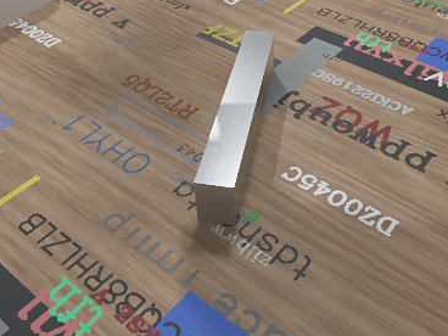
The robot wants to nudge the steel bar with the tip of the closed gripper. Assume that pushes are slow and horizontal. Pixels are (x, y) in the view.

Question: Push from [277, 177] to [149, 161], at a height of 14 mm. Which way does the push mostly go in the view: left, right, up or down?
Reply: left

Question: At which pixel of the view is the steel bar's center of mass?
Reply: [241, 114]

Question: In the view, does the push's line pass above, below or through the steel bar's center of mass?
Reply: Below it

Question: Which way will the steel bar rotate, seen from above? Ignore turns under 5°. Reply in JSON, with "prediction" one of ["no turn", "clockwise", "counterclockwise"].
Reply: {"prediction": "clockwise"}
